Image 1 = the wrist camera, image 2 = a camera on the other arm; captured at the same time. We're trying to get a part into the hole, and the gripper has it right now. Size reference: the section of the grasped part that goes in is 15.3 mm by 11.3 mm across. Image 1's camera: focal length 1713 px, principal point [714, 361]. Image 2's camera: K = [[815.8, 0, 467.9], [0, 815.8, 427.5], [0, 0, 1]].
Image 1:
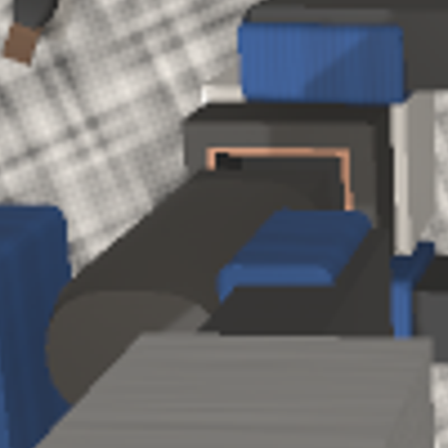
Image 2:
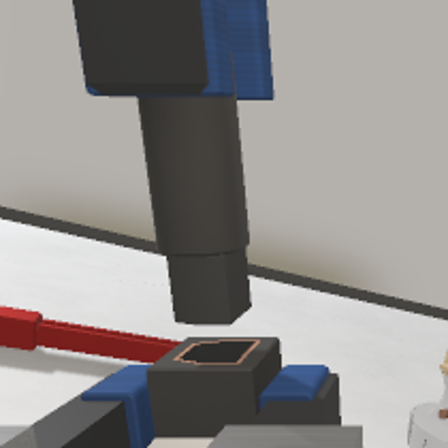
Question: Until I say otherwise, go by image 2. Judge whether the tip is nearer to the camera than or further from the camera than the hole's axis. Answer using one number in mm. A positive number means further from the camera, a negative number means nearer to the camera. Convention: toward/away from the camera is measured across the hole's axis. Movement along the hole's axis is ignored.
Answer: 0
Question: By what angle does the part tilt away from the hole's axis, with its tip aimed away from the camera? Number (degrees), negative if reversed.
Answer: 0.0
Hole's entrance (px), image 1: [281, 200]
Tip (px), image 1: [268, 215]
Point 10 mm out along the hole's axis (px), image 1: [262, 221]
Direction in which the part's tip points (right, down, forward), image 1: [-0.01, -0.33, 0.94]
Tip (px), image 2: [213, 316]
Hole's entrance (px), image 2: [217, 351]
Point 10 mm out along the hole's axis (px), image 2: [211, 301]
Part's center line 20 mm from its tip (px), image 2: [201, 210]
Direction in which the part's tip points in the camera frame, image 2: [0.00, 0.94, 0.35]
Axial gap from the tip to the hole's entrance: 7 mm
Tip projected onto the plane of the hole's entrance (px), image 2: [217, 351]
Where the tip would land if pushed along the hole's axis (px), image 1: [281, 200]
